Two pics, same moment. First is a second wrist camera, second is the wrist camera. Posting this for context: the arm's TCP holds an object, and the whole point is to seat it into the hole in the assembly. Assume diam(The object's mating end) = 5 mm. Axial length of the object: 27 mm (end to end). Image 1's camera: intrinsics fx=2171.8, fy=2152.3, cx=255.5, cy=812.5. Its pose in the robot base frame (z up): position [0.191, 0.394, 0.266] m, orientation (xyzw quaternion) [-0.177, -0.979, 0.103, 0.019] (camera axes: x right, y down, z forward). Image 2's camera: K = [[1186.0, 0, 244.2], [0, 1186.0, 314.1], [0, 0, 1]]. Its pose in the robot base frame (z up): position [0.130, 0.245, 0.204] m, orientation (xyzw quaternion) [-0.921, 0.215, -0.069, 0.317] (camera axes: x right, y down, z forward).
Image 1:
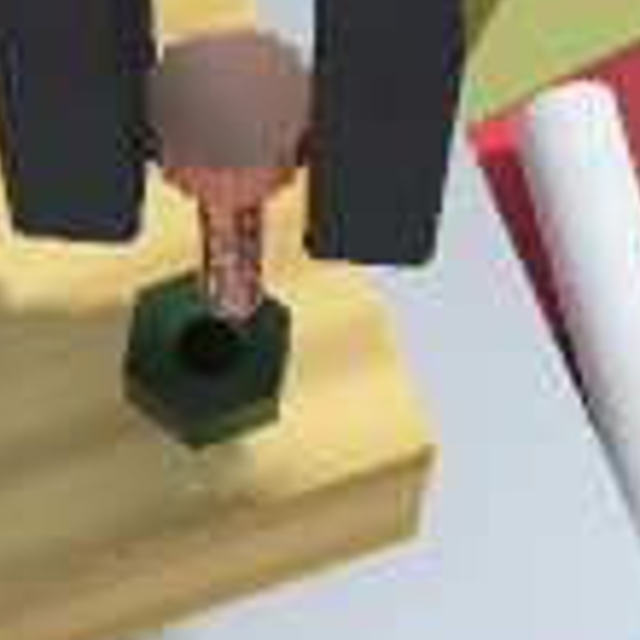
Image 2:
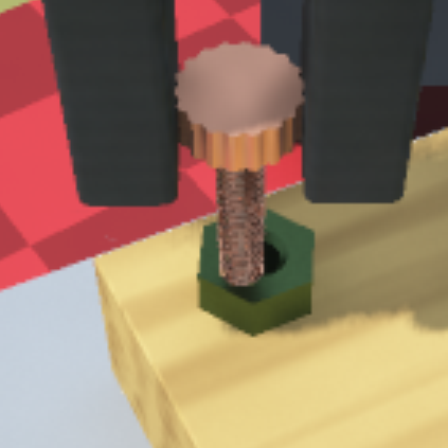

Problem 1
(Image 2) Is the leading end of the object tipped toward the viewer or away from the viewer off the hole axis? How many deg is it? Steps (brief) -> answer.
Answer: If it were straight, the object would be seen about 40° from end-on
It's seen about 37° from end-on
Its back end leans 40 - 37 = 3° toward the viewer, so its leading end points away from the viewer
=> Away, 3°
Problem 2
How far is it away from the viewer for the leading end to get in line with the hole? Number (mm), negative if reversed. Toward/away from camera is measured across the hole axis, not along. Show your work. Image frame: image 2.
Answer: Image 2: leading end at (241, 269), hole at (256, 253)
Image 1: leading end at (232, 292), hole at (207, 341)
Let g be the gap along the axis, d the offset away from image 2's camera, and s the offset to the right in image 2
s ≈ -1.7 mm
In image 2 it looks -1.8 mm out along the axis: 0.65 g + 0.76 d + 0.01 s = -1.8
In image 1 it looks 3.8 mm out along the axis: 0.41 g - 0.9 d + 0.13 s = 3.8
Solving: g = 1.6 mm, d = -3.7 mm
=> 3.7
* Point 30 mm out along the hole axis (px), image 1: (198, 154)
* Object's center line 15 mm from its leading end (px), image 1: (231, 192)
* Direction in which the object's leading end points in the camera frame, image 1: [0.00, 0.26, 0.97]
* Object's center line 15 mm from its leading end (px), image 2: (240, 178)
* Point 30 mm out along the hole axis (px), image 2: (256, 40)
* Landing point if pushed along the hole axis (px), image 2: (241, 278)
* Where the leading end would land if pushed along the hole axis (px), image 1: (232, 301)
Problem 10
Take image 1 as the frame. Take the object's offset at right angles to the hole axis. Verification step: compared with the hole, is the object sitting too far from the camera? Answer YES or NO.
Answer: YES
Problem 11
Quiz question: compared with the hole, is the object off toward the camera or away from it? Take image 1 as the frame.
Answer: Away from it
